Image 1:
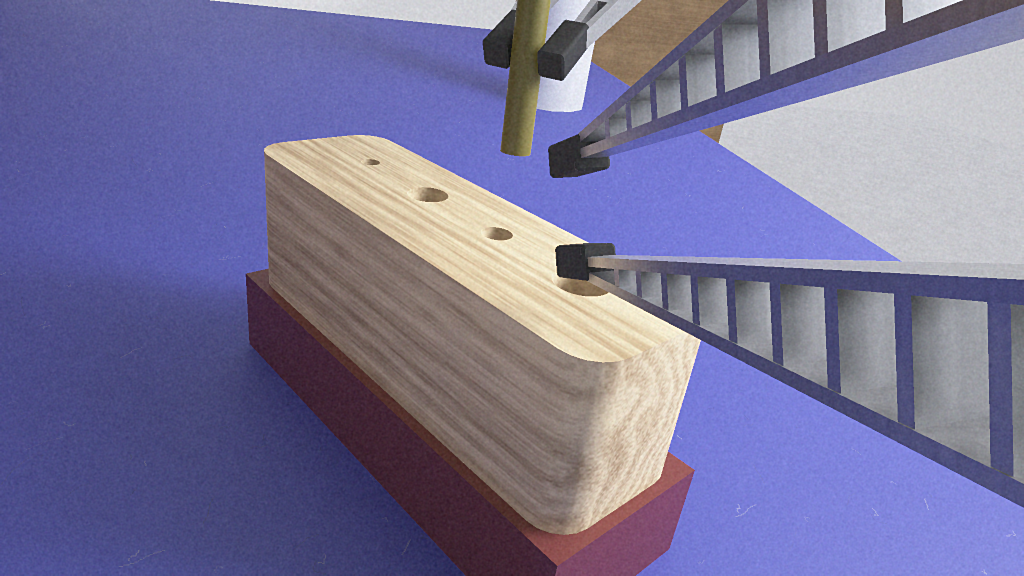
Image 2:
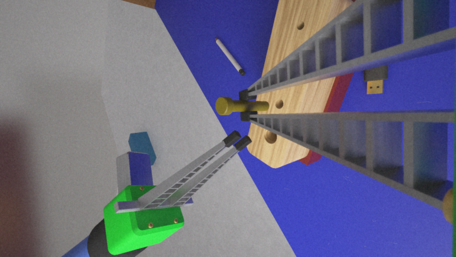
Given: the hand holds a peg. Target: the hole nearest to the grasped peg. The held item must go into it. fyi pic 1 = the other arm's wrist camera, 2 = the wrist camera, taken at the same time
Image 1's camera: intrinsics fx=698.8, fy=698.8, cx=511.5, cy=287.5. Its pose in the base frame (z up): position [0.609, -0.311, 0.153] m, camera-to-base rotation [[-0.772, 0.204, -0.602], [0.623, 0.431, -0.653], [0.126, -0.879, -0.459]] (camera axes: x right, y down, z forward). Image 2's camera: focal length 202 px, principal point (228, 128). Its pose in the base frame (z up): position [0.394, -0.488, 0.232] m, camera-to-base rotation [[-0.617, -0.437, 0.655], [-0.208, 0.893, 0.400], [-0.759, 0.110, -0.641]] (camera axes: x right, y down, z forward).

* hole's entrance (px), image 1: (496, 233)
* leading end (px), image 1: (515, 152)
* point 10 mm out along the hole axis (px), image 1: (501, 199)
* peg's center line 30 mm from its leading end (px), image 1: (530, 30)
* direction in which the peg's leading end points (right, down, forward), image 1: [-0.12, 0.91, 0.39]
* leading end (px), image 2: (265, 106)
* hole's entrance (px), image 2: (279, 103)
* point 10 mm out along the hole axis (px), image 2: (272, 104)
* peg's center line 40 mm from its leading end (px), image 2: (230, 105)
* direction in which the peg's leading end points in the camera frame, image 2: [0.72, -0.07, 0.69]
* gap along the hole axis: 22.7 mm
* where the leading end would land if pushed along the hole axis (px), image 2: (281, 105)
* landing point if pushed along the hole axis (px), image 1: (504, 232)
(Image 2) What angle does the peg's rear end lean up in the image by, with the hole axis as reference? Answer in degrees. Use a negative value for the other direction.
2
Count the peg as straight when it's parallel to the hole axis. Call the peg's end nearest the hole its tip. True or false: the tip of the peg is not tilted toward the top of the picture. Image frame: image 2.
True
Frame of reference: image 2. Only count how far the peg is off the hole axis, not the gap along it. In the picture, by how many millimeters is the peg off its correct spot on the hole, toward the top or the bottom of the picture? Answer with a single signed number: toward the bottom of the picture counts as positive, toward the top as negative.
+1.2 mm
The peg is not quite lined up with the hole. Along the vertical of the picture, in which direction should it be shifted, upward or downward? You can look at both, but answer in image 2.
Upward
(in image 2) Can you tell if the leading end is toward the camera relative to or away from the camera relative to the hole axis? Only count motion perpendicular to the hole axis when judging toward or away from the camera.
toward
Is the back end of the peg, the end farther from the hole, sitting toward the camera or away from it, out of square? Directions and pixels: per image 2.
Toward the camera
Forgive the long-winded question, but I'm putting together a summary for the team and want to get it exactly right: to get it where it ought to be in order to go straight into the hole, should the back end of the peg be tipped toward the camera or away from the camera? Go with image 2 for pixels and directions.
Away
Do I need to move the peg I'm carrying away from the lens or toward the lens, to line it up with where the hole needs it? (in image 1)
I need to move it toward the lens.
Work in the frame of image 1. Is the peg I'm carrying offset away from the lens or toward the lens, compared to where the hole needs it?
It's offset away from the lens.
